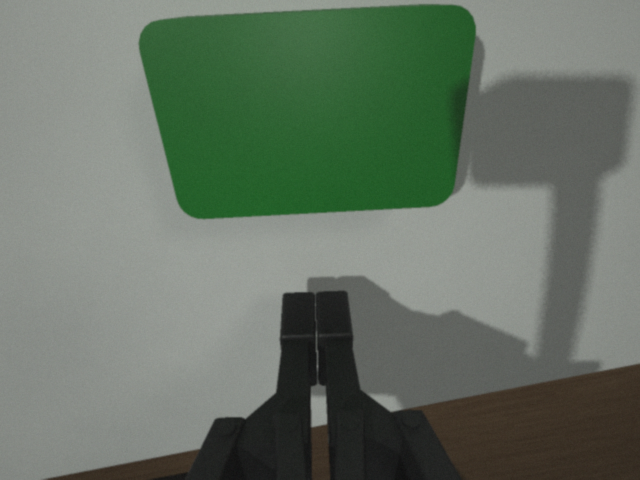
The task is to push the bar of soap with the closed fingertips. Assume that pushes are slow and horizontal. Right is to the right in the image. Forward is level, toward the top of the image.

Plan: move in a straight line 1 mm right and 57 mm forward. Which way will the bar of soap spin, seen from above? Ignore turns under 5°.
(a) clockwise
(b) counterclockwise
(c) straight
c

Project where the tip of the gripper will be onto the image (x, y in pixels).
[317, 168]

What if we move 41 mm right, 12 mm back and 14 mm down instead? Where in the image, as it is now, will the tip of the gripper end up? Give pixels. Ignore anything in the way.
[414, 313]
